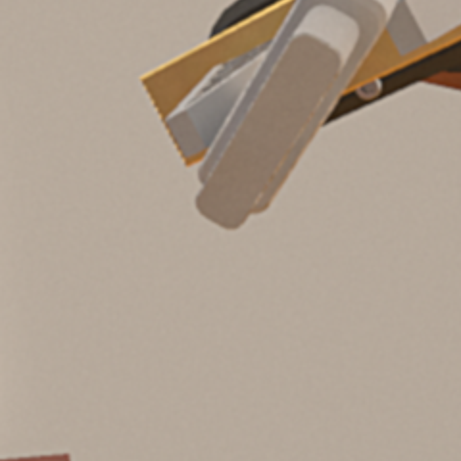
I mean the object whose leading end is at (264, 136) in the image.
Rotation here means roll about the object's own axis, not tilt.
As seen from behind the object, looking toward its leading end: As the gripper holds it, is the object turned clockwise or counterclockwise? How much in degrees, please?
Clockwise, 31°
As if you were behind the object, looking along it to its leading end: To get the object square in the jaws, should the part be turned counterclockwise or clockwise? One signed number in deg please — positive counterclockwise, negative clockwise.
31
